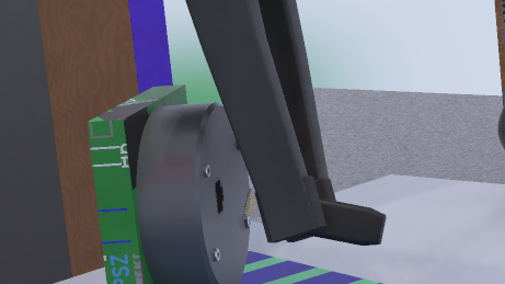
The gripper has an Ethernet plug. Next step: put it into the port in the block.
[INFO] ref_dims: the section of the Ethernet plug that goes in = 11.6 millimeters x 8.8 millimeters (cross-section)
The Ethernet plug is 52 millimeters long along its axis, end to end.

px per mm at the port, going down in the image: 2.7
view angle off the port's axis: 74°
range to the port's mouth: 58.4 cm
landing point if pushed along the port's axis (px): (220, 205)
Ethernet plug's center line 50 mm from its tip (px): (376, 228)
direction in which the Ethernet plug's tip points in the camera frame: [-0.98, -0.18, 0.05]
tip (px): (246, 203)

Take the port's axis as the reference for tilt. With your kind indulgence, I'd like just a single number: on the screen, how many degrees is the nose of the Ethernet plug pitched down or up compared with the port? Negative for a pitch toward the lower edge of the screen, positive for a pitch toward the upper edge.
+14°

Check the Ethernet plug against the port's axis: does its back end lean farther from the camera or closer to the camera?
farther

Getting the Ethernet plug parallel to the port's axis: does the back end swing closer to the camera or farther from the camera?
closer
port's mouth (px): (218, 196)

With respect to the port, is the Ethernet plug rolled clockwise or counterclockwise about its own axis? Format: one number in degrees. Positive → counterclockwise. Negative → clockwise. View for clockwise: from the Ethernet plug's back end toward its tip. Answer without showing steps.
-15

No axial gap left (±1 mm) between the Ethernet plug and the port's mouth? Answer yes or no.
no
